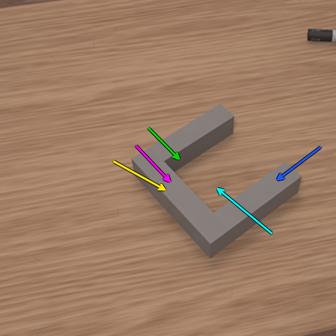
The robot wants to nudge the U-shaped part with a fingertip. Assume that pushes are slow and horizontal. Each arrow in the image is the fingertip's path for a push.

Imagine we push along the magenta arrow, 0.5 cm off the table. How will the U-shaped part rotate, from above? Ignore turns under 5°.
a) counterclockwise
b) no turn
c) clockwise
a
